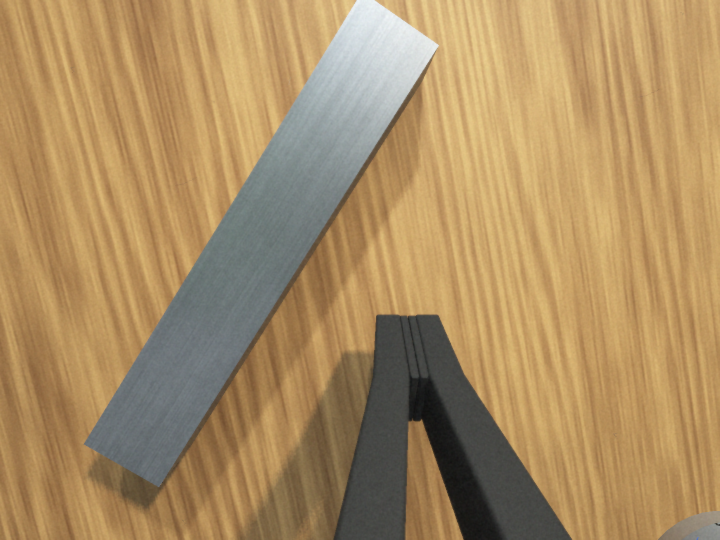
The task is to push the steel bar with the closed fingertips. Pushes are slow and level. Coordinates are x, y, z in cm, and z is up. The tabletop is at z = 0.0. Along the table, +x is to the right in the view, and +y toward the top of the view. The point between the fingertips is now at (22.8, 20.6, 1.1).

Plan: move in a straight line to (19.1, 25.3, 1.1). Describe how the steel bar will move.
It slides, and turns counterclockwise by about 25° (seen from above).
